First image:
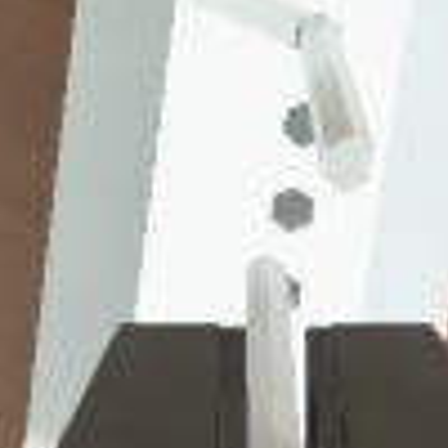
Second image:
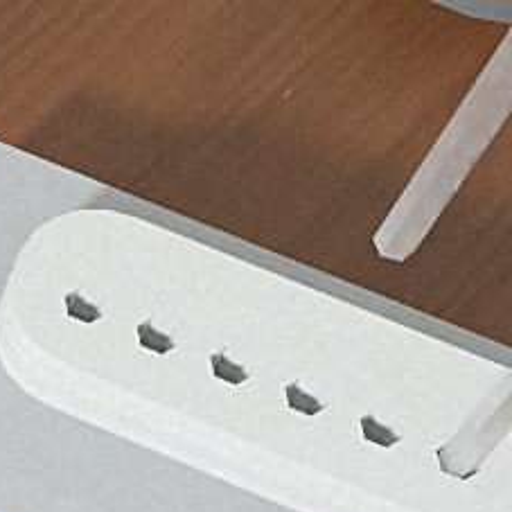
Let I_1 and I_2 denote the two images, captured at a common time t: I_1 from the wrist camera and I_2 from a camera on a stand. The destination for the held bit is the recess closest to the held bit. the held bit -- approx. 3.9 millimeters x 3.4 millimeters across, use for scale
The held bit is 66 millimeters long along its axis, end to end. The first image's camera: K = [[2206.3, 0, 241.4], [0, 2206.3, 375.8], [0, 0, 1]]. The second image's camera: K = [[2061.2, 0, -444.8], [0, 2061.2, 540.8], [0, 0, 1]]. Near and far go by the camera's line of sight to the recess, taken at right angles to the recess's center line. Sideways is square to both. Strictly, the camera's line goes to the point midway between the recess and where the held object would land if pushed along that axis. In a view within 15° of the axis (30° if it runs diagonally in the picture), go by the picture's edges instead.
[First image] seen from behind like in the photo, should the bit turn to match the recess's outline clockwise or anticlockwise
clockwise

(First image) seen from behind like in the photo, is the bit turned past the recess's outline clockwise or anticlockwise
anticlockwise

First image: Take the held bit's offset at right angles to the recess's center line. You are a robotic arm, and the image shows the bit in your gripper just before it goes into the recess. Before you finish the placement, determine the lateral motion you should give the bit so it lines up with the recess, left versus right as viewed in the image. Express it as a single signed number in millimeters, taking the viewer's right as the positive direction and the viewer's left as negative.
+2.7 mm

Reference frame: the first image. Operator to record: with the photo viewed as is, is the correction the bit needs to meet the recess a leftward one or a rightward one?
Rightward

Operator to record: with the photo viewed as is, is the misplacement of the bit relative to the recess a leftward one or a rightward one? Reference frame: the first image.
Leftward
